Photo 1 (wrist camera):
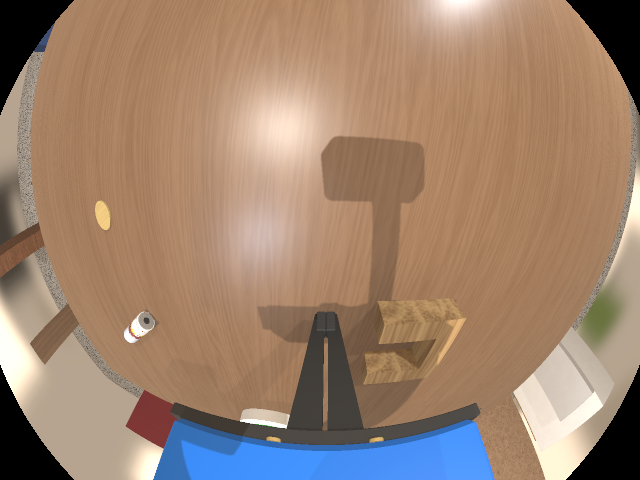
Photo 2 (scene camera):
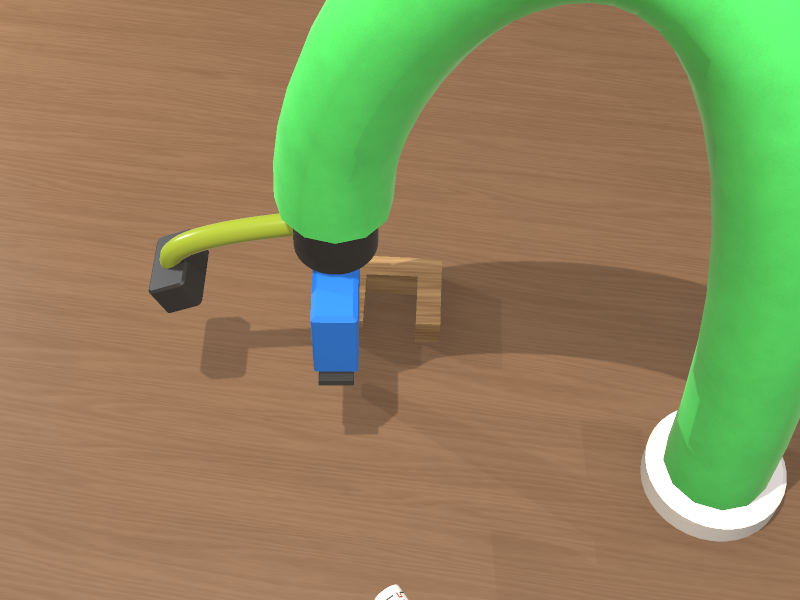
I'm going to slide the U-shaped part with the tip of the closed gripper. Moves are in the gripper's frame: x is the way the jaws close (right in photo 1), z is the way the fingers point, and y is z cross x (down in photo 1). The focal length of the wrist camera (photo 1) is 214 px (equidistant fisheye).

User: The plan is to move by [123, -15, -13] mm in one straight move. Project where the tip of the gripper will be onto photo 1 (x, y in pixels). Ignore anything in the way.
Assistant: [508, 292]

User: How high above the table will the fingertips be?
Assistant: 22 mm

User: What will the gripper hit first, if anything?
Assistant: The U-shaped part
